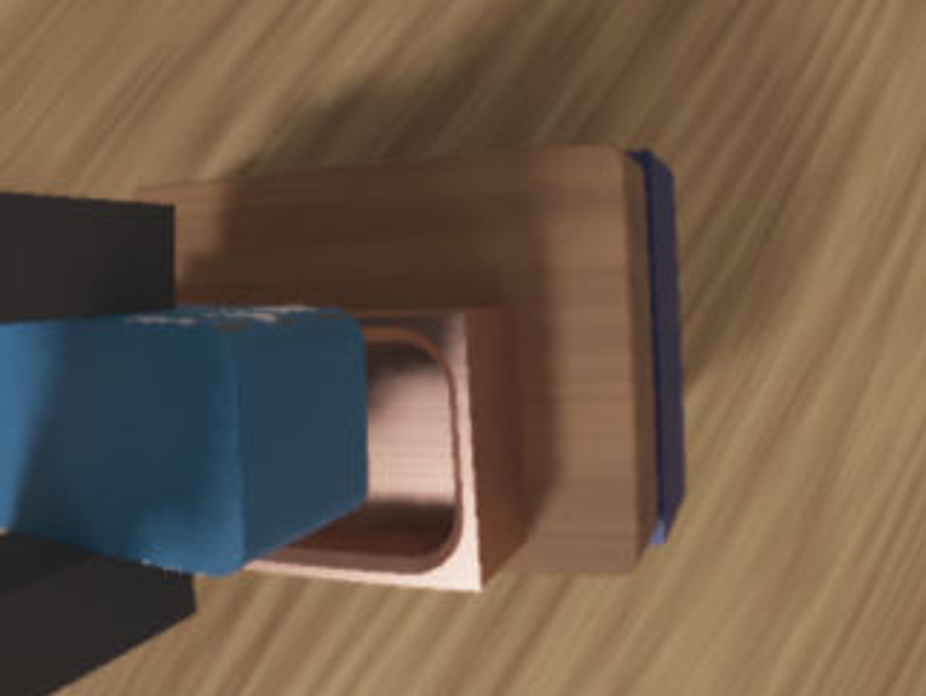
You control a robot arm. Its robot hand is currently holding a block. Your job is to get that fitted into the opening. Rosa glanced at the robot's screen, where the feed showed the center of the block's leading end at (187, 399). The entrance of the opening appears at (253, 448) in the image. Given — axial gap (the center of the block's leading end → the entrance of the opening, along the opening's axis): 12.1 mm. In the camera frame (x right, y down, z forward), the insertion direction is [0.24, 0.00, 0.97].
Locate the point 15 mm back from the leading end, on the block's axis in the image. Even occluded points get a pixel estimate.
(112, 416)

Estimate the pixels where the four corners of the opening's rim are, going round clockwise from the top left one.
(95, 345), (440, 341), (453, 564), (112, 530)

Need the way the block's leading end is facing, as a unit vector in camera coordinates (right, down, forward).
[0.27, -0.01, 0.96]

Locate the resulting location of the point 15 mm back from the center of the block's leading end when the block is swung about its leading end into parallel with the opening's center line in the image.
(114, 415)

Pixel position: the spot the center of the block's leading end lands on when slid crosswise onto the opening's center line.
(206, 464)

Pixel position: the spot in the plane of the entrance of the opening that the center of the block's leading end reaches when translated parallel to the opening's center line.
(236, 389)

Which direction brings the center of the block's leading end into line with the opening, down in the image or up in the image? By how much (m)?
0.0090 m down

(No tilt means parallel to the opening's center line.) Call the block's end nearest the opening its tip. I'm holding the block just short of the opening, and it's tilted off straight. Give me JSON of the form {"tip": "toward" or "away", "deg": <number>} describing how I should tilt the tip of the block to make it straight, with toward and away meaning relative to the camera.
{"tip": "away", "deg": 2}

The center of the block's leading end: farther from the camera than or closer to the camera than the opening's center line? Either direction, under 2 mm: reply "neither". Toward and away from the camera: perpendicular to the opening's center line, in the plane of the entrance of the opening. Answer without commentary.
neither

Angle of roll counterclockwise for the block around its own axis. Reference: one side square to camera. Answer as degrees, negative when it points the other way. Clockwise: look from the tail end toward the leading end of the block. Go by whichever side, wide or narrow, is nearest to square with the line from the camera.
-13

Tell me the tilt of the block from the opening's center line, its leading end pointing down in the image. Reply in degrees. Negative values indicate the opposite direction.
0

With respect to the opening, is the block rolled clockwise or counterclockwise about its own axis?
clockwise
